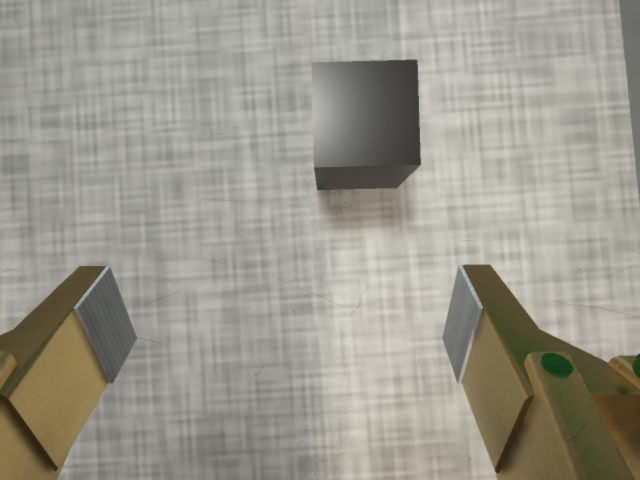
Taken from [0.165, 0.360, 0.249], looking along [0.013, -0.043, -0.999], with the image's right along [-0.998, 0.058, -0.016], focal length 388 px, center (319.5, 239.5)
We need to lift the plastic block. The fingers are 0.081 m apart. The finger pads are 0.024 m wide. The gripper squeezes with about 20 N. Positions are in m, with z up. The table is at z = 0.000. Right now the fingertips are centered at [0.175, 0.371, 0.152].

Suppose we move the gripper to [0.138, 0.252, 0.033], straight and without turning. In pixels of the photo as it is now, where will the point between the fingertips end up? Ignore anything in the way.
[362, 63]

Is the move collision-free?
Yes

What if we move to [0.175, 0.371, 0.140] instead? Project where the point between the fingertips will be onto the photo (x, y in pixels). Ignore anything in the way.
[293, 295]

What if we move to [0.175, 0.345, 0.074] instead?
[300, 224]

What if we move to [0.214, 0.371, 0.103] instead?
[198, 293]

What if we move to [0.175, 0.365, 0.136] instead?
[290, 273]

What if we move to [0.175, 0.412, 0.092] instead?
[307, 387]

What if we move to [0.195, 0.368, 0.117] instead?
[237, 283]

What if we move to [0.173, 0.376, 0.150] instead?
[297, 319]
